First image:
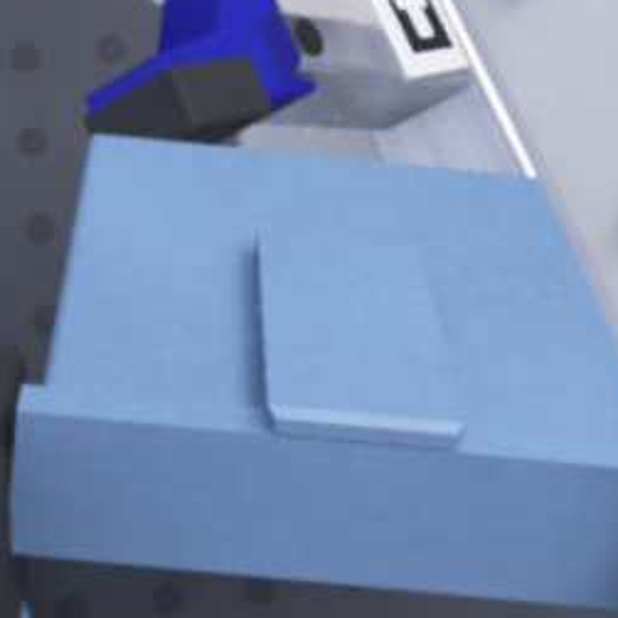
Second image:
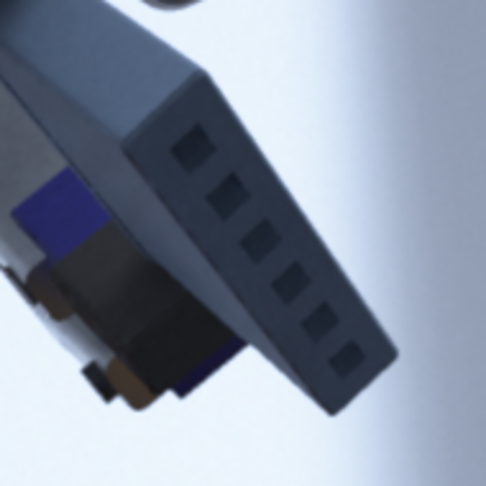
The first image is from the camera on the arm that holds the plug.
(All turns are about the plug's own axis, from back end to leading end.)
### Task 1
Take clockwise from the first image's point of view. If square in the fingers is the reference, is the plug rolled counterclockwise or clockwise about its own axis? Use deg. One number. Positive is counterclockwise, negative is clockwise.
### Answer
-5

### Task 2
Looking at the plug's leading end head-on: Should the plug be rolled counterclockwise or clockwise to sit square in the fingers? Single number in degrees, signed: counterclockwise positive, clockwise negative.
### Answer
-5

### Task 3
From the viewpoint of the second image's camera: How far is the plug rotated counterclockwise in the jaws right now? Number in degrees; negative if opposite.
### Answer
5

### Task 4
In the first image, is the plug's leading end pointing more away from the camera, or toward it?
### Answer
Away
